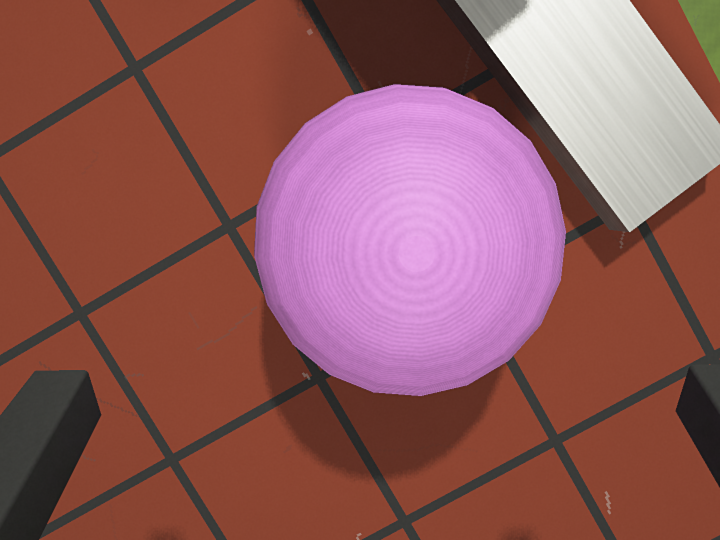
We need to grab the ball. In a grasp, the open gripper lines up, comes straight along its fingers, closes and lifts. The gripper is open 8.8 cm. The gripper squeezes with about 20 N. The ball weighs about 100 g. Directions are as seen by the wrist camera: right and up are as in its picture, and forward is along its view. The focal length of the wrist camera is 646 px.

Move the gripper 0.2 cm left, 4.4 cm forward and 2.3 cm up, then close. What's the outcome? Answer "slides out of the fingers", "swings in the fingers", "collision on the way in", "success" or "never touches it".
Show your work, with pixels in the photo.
Open fingertips: (168, 252) and (570, 247)
Their height above the table: 4.1 cm
Way in: clear.
The fingers overlap it by 2.8 cm from their tips.
Width at the pads: 6.6 cm
Once gripped, the pads press on it about 10° from head-on.
Weight: about 100 g
Center of mass: (406, 241)
The pads can hold that.
Answer: success

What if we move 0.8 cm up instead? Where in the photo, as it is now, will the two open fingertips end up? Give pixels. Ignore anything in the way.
(95, 341) and (681, 336)

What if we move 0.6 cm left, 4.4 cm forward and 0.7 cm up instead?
(147, 324) and (550, 320)

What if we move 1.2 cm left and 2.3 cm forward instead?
(82, 370) and (556, 366)

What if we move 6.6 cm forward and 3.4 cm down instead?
(202, 479) and (550, 477)
